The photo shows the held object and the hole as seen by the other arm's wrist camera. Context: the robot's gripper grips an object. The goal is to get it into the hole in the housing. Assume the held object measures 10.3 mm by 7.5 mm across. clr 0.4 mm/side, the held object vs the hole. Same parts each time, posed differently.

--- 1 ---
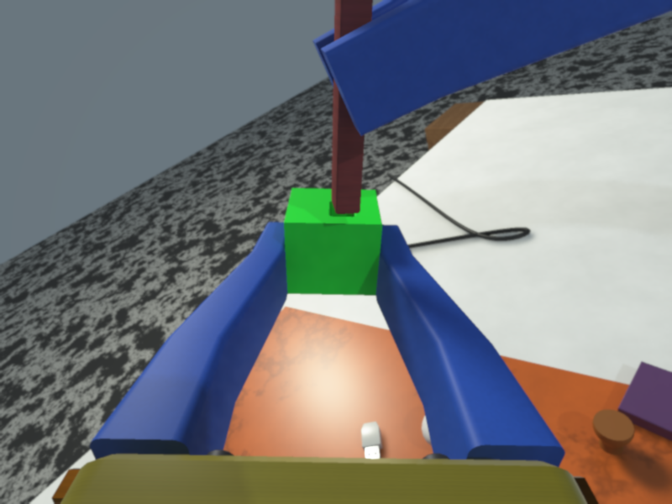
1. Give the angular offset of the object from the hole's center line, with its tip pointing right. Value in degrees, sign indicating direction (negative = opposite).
0.0

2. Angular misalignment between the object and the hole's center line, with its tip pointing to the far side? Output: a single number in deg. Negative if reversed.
0.0

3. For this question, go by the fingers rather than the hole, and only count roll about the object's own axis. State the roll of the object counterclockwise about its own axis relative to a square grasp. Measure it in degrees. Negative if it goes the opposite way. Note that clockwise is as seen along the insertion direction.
0.0

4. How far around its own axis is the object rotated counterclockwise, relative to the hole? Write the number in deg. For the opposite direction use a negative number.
+8.8

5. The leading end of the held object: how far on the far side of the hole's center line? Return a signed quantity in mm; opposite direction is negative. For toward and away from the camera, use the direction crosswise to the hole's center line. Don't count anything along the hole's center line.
-11.0

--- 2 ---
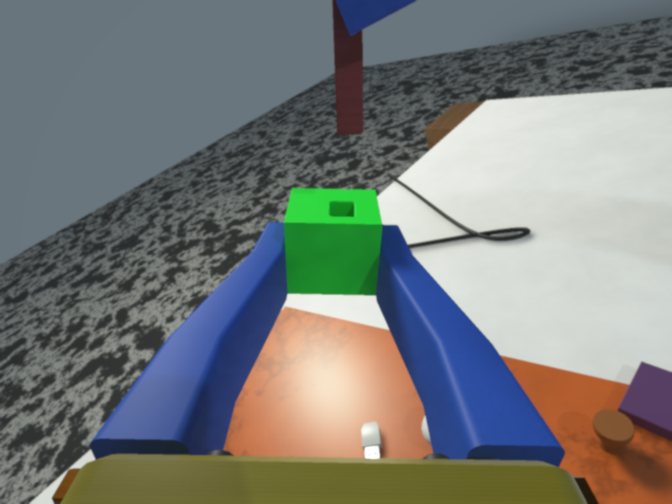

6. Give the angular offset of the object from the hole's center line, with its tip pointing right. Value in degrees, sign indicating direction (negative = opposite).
+3.6

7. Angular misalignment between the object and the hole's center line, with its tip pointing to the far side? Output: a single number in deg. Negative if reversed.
-5.7

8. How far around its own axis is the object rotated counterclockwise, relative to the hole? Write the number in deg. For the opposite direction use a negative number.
+0.4

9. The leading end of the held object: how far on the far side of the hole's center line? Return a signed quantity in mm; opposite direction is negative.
-5.0

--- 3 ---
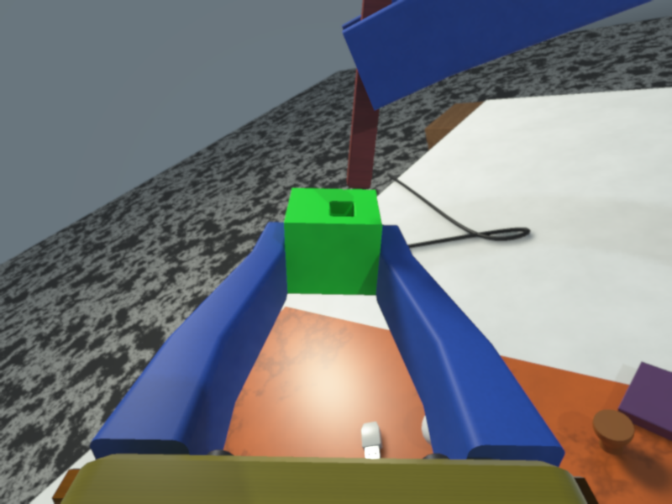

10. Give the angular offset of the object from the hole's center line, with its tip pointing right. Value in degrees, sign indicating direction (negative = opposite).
-2.7

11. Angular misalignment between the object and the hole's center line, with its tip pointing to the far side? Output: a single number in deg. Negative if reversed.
-10.3

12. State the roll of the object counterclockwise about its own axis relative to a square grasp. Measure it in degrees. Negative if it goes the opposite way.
-0.3

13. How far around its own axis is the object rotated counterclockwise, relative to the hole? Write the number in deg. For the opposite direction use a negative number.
-0.2

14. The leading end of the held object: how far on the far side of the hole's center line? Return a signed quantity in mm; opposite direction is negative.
-0.8

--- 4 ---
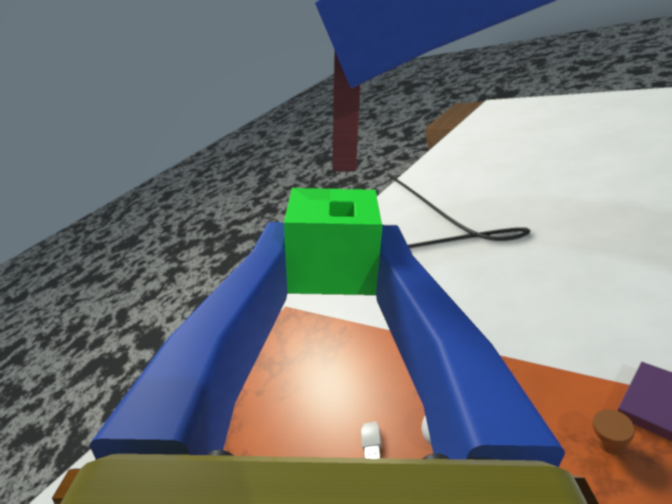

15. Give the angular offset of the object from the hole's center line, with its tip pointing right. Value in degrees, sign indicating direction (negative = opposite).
0.0

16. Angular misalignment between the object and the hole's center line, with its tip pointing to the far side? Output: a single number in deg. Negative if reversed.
0.0

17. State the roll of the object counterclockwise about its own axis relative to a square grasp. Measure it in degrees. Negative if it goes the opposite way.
0.0

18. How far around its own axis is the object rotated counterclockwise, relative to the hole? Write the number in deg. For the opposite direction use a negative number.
0.0

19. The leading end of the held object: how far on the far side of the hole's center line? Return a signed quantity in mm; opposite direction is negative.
0.0

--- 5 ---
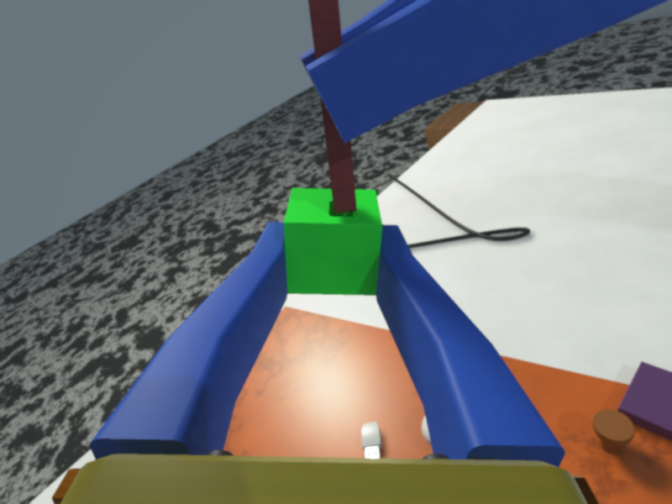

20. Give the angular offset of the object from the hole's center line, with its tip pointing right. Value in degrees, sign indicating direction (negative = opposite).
+7.4

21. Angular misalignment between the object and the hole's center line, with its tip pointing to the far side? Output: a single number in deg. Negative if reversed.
-0.2

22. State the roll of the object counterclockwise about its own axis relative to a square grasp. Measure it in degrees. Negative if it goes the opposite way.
-9.1

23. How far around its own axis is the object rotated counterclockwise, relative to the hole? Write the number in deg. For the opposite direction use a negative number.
0.0

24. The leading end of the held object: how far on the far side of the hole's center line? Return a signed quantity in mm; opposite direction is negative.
-1.6

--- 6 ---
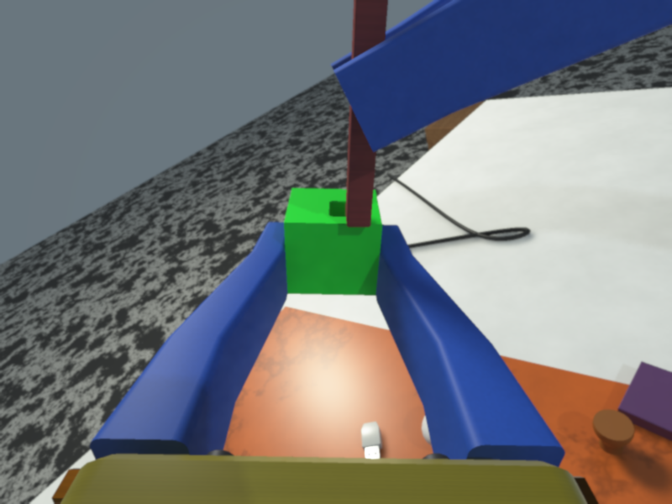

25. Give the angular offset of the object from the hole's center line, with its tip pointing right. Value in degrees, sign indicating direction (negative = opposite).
0.0

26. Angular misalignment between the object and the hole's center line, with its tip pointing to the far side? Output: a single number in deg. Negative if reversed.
0.0

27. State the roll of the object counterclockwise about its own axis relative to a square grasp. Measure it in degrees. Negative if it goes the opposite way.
-1.7

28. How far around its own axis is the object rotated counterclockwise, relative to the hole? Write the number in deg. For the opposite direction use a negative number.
+1.1

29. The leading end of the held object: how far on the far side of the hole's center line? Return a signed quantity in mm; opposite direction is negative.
-9.7

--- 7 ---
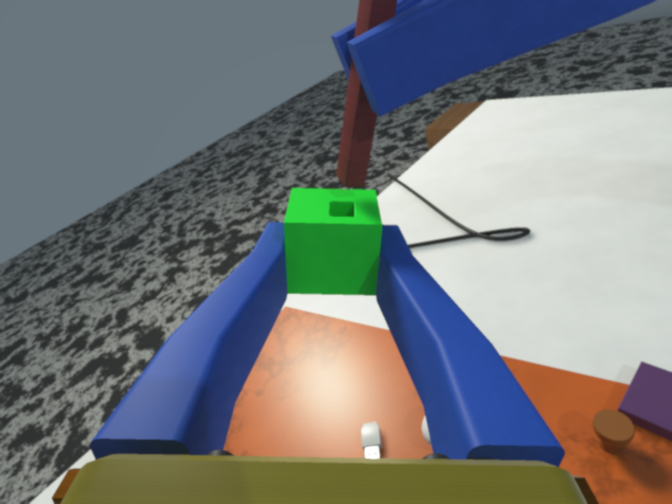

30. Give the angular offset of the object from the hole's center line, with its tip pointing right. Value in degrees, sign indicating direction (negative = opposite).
-5.9

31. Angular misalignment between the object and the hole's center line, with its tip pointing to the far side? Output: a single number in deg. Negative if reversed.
-0.3

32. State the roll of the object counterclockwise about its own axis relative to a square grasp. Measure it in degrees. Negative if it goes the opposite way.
+5.9

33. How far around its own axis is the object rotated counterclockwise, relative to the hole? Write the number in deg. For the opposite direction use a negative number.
+19.6

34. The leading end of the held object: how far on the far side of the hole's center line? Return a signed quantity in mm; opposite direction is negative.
+10.3

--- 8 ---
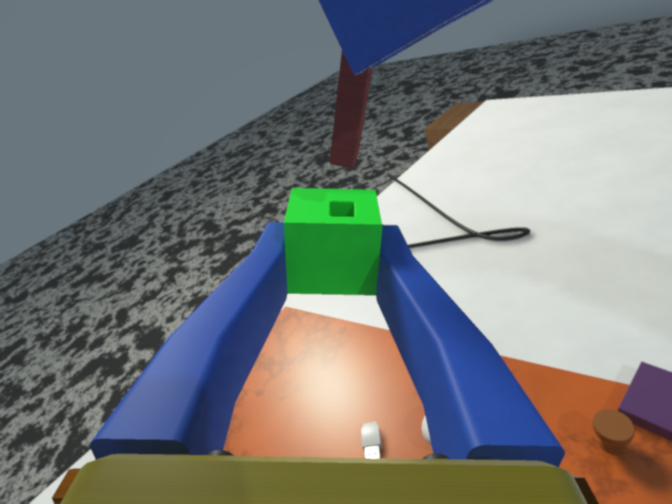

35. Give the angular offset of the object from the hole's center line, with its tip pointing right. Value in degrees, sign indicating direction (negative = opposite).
-5.3

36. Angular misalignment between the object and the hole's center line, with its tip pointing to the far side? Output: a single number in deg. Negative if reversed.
+8.5

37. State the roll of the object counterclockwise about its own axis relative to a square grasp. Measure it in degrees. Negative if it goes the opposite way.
+1.3

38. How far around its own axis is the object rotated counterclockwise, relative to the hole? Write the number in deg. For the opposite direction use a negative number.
-11.6

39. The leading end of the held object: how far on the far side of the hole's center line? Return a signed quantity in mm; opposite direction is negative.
-3.1
